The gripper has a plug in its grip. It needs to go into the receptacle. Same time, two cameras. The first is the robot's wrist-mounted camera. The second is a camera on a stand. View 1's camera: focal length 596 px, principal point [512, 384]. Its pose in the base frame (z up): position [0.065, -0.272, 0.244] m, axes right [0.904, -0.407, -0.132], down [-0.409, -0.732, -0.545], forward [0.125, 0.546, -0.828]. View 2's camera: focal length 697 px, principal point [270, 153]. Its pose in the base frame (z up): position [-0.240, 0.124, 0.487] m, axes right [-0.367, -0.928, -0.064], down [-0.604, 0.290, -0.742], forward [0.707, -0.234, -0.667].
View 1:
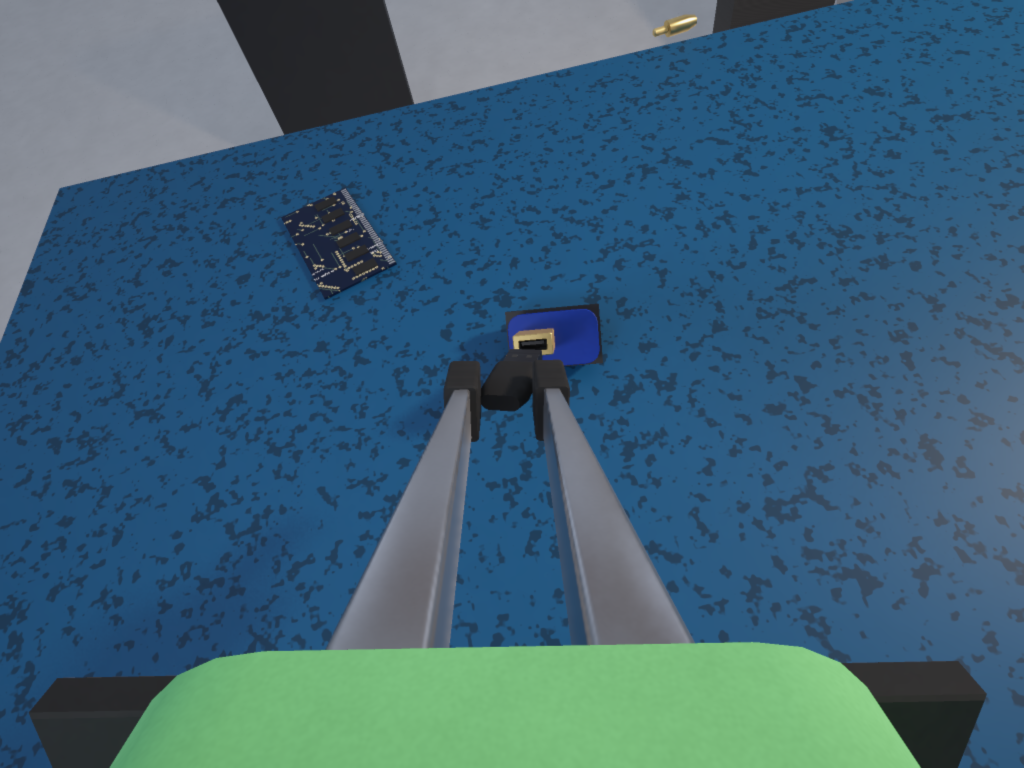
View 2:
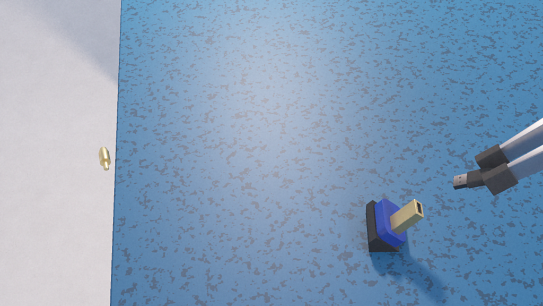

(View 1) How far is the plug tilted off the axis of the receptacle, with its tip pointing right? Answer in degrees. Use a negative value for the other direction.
10
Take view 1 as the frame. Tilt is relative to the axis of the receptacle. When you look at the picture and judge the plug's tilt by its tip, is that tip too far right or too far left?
The tip is too far right.
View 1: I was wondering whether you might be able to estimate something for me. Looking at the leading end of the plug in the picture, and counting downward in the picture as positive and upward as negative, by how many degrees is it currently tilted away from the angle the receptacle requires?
-21°
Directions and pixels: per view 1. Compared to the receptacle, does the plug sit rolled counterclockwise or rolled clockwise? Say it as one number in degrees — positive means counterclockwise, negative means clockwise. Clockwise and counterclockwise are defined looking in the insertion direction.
-4
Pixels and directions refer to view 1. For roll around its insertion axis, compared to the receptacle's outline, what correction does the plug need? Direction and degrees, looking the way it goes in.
Counterclockwise 4°
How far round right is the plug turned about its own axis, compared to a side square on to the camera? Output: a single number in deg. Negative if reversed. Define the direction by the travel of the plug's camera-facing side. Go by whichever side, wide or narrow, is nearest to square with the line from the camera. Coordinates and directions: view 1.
-30
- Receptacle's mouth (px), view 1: [532, 345]
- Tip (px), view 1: [526, 354]
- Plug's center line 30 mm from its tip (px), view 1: [503, 396]
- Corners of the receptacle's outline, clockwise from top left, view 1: [518, 340], [546, 338], [547, 349], [519, 351]
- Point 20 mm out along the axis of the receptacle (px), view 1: [529, 349]
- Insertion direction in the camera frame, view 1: [0.10, -0.15, 0.98]
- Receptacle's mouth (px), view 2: [419, 208]
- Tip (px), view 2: [454, 183]
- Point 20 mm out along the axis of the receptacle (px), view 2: [436, 195]
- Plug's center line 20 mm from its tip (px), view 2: [477, 178]
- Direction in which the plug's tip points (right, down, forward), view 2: [-0.82, 0.22, 0.52]
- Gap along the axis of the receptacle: 39.9 mm
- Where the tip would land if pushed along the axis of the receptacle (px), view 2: [419, 207]
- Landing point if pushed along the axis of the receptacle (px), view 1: [532, 344]
